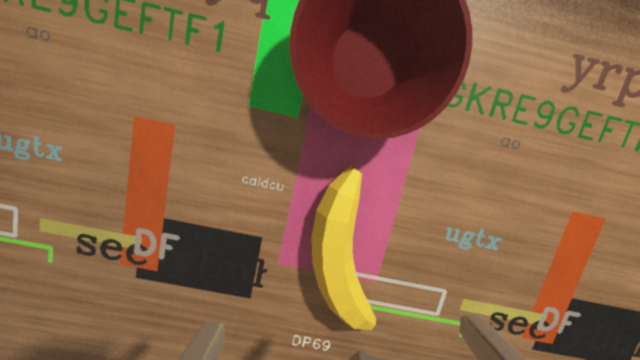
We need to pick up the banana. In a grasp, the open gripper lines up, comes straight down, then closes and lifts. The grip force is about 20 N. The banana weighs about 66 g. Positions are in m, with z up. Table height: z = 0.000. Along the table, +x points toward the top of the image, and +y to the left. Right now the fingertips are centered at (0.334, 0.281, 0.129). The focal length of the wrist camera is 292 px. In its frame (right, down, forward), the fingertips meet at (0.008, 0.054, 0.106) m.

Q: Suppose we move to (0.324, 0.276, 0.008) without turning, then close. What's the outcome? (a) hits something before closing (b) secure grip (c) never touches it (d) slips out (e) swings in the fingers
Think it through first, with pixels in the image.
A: Open fingertips: (278, 232) and (388, 229)
Their height above the table: 0.008 m
Way in: clear.
The fingers overlap it by 0.020 m from their tips.
Width at the pads: 0.031 m
Once gripped, the pads press on it head-on.
Weight: about 66 g
Center of mass: (340, 258), 0.020 m horizontally from the middle of where it's gripped
The pads can hold that.
Answer: b
